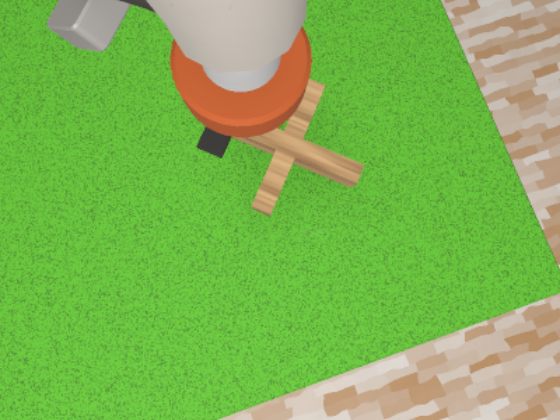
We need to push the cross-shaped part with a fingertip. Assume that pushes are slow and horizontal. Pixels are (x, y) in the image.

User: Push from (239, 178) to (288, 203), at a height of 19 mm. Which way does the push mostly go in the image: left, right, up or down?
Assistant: right

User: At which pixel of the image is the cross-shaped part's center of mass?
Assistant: (288, 147)

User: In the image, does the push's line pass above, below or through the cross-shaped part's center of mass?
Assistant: Below it

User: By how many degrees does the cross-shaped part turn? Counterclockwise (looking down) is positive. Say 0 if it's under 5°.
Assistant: 30
